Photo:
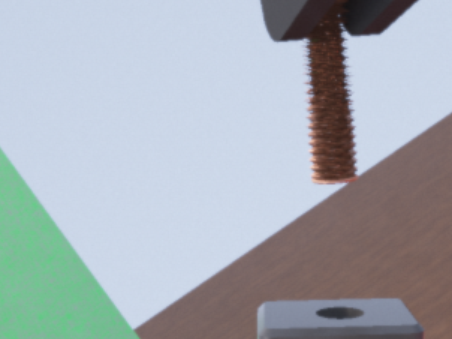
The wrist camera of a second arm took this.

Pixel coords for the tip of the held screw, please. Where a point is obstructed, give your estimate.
(334, 180)
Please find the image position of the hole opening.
(340, 312)
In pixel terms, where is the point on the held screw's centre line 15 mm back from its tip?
(329, 102)
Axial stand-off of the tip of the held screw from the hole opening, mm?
26.7 mm
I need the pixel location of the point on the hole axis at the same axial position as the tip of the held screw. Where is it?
(340, 181)
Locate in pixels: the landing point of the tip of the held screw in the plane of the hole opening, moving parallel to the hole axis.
(335, 309)
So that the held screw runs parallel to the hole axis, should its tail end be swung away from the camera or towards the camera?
away
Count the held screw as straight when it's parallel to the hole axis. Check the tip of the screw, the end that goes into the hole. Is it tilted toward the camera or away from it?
Away from it
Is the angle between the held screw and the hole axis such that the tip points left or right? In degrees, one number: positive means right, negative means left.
4
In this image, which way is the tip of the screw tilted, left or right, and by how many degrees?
Right, 4 degrees
